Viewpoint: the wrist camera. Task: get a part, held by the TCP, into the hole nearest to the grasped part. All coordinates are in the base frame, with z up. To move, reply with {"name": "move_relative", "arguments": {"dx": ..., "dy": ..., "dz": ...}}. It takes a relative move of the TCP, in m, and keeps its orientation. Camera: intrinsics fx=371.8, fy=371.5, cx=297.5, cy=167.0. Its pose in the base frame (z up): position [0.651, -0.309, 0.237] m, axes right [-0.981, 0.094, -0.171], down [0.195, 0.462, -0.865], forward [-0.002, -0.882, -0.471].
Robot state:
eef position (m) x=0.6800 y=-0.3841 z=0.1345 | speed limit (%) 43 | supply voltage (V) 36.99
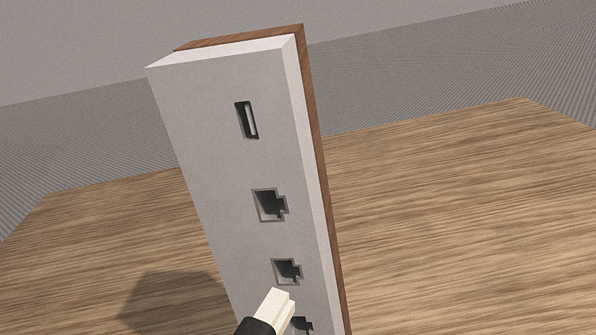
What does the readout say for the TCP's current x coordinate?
0.6800
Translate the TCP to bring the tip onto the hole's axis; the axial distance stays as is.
{"name": "move_relative", "arguments": {"dx": -0.0003, "dy": 0.0001, "dz": 0.0041}}
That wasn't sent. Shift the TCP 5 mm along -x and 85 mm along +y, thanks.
{"name": "move_relative", "arguments": {"dx": -0.0050, "dy": 0.0850, "dz": 0.0000}}
